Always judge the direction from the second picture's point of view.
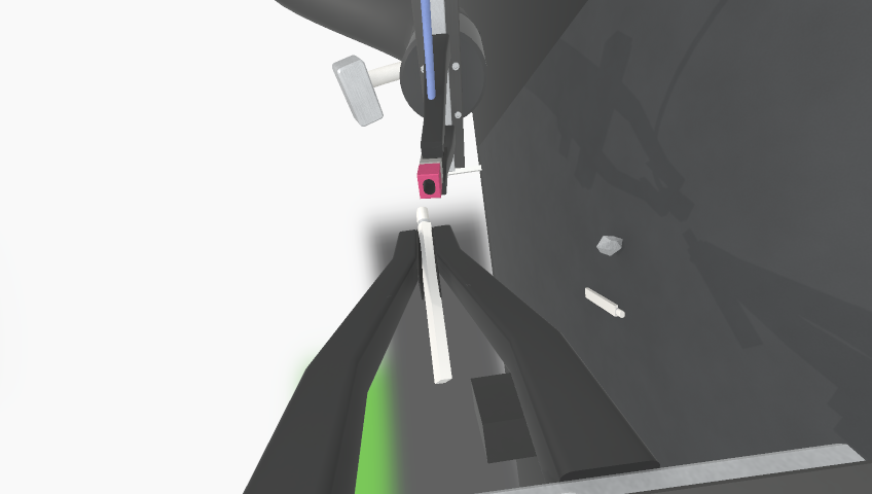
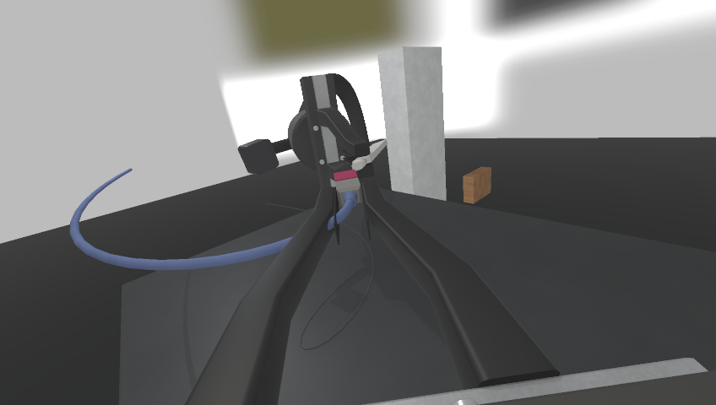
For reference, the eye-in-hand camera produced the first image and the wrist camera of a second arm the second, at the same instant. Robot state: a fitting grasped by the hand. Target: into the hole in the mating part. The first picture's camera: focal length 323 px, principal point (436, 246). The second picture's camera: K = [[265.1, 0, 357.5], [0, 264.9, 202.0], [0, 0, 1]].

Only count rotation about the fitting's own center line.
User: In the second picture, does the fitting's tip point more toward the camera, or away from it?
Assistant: Toward
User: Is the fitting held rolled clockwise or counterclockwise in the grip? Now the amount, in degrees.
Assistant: Counterclockwise, 14°
